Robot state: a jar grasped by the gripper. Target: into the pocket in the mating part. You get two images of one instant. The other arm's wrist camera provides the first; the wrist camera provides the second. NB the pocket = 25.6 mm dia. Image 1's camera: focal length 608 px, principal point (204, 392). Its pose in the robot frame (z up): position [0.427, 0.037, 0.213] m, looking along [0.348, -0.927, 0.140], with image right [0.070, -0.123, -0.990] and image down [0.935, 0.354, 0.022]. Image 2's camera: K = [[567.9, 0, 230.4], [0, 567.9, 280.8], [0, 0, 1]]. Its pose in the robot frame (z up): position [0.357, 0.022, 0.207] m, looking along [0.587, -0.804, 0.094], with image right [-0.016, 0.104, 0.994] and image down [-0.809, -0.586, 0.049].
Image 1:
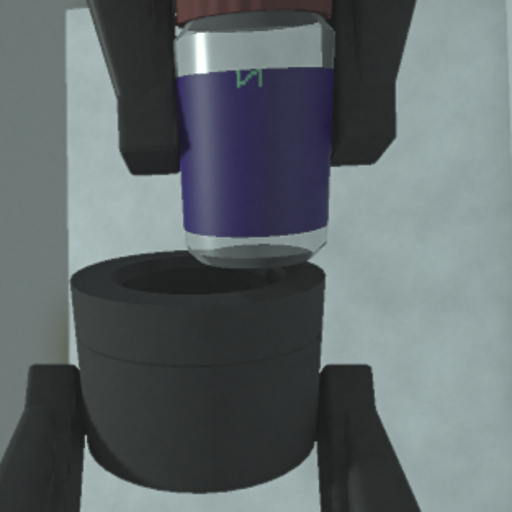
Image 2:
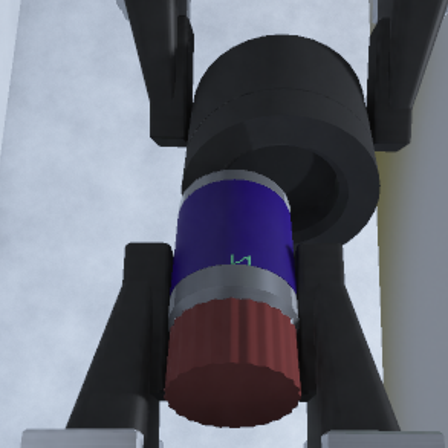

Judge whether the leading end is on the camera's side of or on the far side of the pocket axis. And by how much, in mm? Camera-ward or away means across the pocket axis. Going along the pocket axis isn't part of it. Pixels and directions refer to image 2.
0 mm
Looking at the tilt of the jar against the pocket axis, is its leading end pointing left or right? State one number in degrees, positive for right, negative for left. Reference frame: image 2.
-2
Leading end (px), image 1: (255, 255)
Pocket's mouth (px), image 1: (197, 272)
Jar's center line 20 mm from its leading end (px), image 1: (254, 123)
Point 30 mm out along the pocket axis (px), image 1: (193, 71)
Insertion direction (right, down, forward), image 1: [0.02, 0.92, 0.40]
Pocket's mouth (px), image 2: (279, 199)
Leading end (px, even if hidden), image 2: (234, 206)
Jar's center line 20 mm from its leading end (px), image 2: (233, 278)
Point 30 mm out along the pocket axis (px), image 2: (282, 311)
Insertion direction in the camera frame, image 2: [0.04, -0.78, 0.63]
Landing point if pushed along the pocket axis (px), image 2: (234, 197)
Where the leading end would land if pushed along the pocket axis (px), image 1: (255, 271)
